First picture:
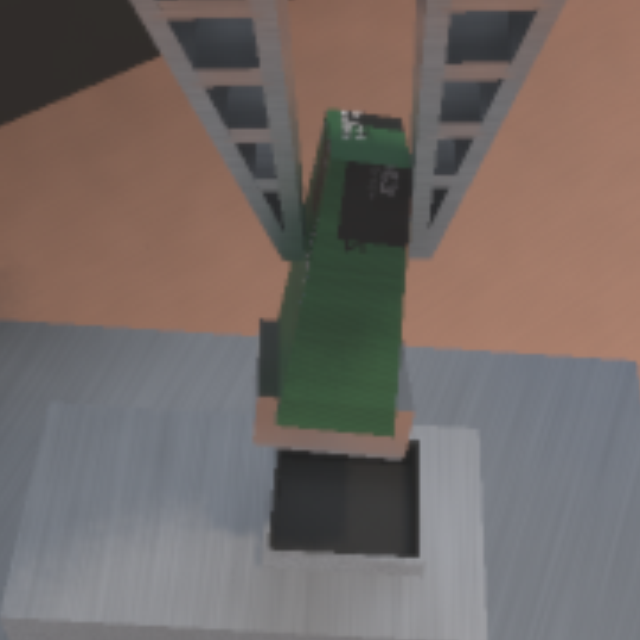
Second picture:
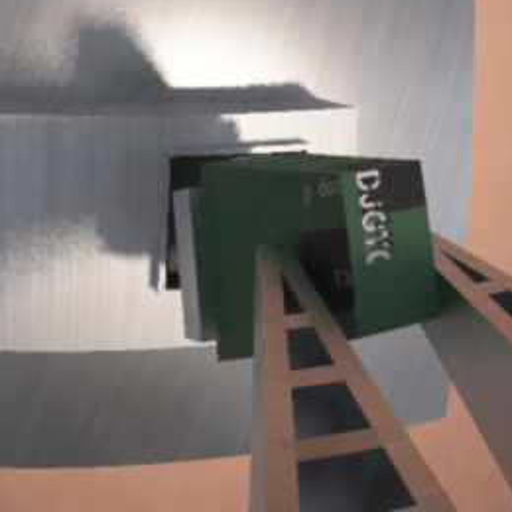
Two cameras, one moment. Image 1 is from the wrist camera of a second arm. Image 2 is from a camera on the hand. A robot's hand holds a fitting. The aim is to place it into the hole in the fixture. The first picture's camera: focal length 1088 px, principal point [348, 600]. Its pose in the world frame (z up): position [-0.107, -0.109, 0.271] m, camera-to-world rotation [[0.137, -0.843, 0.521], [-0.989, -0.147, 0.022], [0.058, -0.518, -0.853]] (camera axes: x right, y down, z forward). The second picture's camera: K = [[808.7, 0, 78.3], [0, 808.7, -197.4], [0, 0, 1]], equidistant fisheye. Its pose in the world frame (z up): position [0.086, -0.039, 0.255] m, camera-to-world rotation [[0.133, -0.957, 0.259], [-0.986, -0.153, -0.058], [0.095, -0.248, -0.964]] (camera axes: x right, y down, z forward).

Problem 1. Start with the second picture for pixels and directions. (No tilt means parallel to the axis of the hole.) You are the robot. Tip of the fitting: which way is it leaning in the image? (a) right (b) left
b

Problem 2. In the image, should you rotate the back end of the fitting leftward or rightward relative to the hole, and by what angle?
Leftward, 5°

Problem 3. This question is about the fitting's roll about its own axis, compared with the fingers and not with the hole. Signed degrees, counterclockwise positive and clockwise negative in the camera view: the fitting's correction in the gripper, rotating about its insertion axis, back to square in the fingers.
-3°

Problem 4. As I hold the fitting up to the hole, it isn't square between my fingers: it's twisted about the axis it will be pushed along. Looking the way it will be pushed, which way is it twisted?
Counterclockwise

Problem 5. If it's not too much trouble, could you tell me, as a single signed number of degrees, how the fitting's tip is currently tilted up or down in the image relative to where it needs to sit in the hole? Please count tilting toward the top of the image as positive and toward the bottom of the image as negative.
-17°

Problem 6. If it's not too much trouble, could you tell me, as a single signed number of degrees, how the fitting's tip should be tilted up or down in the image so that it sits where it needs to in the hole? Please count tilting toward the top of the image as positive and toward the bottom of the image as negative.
+17°

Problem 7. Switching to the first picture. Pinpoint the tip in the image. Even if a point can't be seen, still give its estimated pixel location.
[326, 413]

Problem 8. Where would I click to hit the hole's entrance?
[346, 492]

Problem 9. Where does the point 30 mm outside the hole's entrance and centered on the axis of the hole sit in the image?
[354, 403]

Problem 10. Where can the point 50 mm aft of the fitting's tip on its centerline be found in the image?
[363, 169]

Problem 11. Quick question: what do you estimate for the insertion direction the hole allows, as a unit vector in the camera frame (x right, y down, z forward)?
[-0.06, 0.52, 0.85]

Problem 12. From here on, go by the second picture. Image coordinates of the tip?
[247, 256]

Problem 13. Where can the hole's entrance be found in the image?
[237, 221]

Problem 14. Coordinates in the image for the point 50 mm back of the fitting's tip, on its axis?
[373, 249]

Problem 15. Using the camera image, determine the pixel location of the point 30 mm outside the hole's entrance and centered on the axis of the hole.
[279, 257]

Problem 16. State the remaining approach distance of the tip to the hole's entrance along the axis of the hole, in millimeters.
26.7 mm

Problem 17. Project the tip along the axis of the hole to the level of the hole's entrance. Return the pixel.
[213, 224]

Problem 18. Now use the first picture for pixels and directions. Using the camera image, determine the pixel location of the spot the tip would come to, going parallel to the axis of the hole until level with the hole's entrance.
[321, 492]
